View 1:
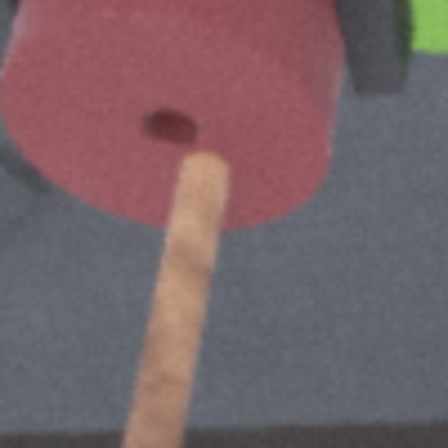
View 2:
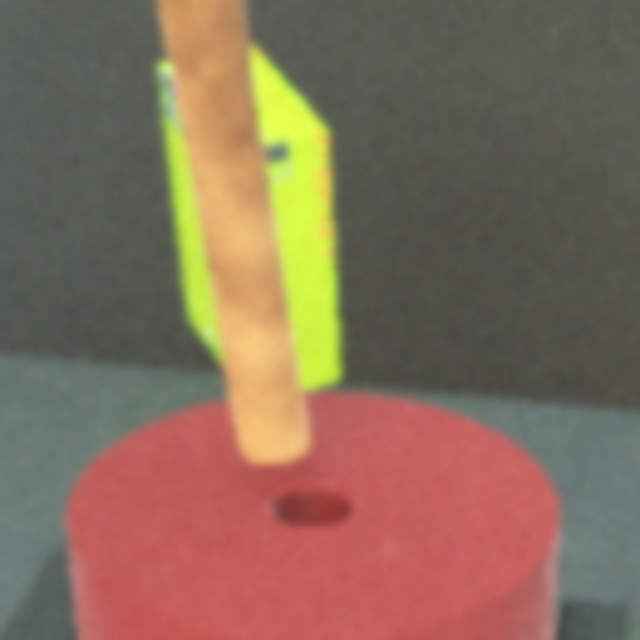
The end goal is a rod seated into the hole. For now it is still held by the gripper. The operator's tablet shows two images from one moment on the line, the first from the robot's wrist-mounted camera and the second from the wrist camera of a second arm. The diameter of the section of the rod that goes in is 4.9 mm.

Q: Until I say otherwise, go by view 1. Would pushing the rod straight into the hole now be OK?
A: Not yet. Tilt the rod's tail end 10 degrees away from the camera, pivoting on its leading end. Shift the rod 4.2 mm left and 1.5 mm towards the camera. Then slide it straight in.
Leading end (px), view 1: (205, 171)
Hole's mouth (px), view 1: (171, 130)
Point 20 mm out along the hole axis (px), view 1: (137, 289)
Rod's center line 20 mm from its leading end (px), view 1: (178, 311)
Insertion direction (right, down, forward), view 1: [0.07, -0.88, 0.48]
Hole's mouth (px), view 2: (311, 503)
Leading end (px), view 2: (274, 442)
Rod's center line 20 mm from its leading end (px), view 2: (234, 200)
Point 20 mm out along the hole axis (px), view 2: (305, 245)
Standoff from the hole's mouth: 2.9 mm
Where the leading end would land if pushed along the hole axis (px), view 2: (276, 477)
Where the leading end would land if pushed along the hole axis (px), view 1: (209, 149)
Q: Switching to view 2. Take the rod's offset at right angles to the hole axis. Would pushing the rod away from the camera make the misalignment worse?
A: Yes
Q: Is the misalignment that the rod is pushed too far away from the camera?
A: Yes
